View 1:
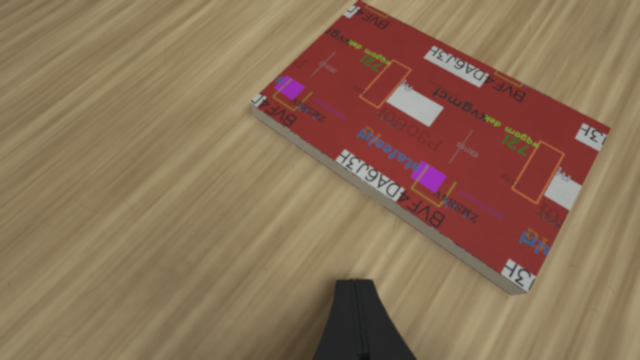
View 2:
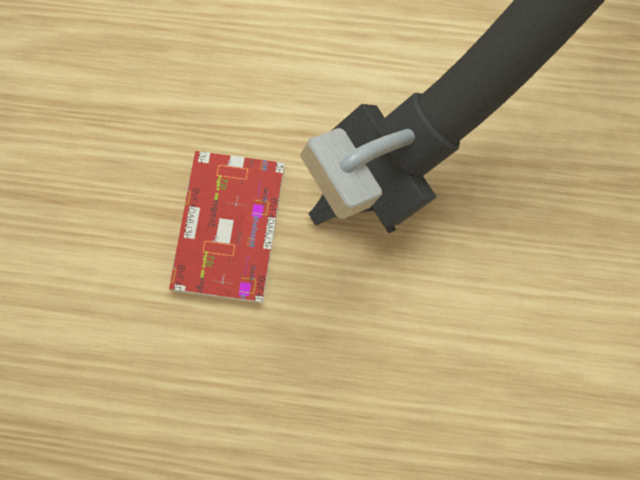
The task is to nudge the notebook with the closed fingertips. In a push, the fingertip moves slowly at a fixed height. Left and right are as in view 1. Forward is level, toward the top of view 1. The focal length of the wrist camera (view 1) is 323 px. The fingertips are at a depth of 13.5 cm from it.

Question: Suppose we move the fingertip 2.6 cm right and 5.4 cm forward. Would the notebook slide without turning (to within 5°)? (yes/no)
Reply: yes
